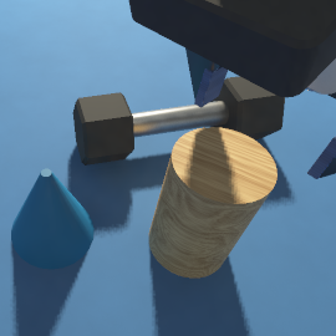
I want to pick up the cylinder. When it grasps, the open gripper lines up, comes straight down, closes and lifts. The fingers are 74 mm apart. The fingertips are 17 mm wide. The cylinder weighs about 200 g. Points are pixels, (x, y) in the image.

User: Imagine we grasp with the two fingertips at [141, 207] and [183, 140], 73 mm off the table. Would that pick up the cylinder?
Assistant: No.
